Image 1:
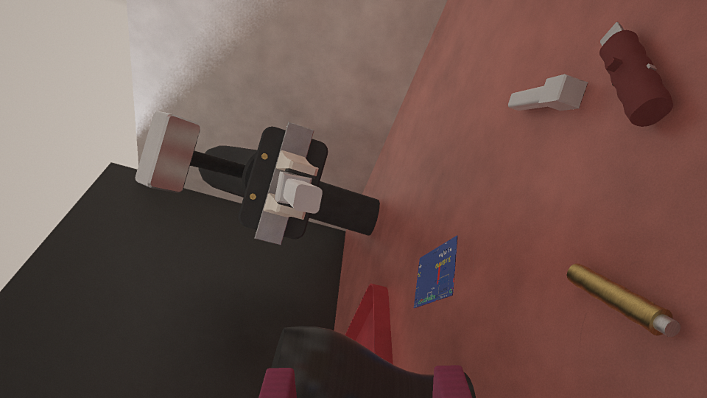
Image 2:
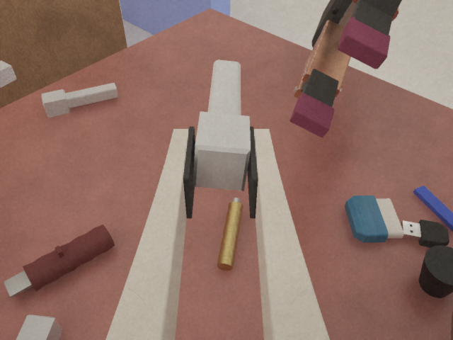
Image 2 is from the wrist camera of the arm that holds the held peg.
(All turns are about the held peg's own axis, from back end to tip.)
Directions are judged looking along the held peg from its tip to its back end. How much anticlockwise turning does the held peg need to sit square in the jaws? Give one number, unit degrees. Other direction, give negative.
-5

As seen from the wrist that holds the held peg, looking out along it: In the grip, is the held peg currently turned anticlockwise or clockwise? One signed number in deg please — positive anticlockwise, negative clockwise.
-5

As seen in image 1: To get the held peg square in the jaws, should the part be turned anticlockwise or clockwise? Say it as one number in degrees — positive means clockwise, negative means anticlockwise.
5

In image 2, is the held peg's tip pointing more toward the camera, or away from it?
Away
